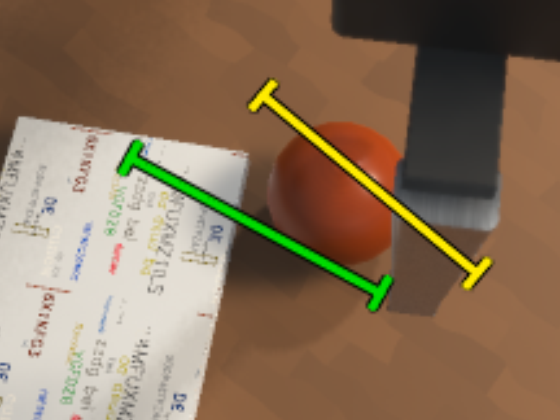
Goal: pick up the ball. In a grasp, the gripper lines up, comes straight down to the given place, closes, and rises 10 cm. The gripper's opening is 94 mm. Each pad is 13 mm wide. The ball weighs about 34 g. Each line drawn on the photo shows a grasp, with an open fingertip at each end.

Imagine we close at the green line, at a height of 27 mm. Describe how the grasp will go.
A finger catches its edge, and pushes it aside.
